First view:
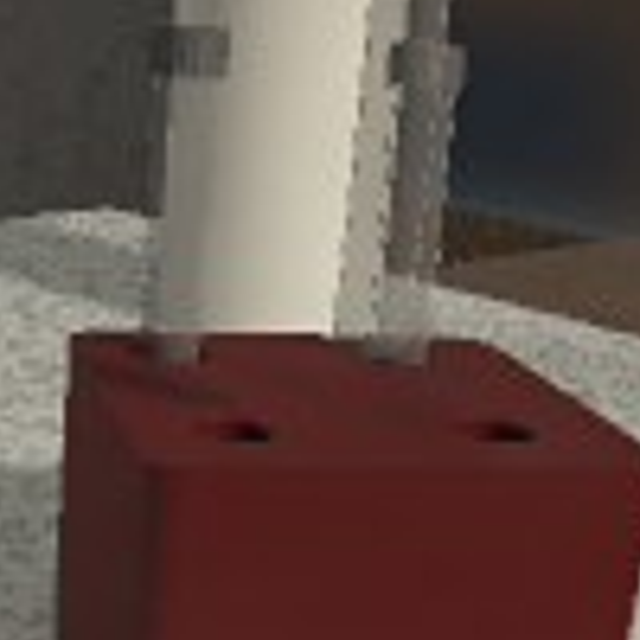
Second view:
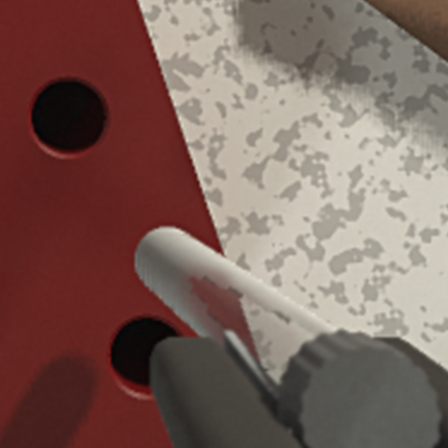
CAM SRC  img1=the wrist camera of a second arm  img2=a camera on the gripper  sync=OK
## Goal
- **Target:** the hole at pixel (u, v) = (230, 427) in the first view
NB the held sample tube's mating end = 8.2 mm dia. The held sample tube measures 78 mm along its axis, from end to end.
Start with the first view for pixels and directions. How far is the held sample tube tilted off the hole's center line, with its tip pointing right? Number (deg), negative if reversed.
-1
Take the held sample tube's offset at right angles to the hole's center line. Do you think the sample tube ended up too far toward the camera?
Yes
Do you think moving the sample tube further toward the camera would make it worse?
Yes
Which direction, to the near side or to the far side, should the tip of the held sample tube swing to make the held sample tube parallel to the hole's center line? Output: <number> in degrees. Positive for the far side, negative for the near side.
-3
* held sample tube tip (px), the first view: [368, 347]
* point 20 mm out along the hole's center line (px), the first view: [245, 254]
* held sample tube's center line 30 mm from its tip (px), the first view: [401, 77]
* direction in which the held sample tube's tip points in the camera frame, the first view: [-0.06, 0.93, 0.37]
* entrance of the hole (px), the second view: [148, 357]
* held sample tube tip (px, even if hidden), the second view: [166, 259]
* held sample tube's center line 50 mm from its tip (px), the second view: [271, 340]
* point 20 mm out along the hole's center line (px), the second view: [170, 396]
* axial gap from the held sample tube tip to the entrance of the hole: 11.1 mm
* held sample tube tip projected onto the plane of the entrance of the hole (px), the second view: [154, 245]
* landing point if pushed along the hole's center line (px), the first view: [357, 442]
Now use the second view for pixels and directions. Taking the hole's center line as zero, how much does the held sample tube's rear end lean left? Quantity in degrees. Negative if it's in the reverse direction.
-3
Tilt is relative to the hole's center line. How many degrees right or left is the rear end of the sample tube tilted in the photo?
3° right.
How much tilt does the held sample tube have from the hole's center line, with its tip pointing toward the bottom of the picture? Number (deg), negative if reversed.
+1
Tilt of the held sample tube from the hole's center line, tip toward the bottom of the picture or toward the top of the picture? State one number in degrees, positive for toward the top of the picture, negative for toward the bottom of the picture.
-1
